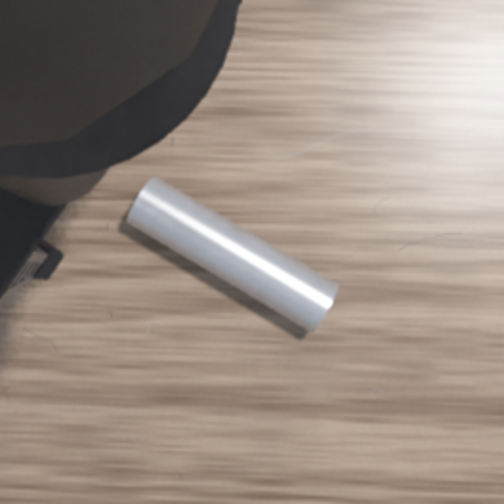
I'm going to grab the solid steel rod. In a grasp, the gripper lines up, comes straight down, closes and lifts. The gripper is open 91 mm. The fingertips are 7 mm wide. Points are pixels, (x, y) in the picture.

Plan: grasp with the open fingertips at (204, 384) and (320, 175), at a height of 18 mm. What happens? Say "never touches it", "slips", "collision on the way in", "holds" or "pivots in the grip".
slips
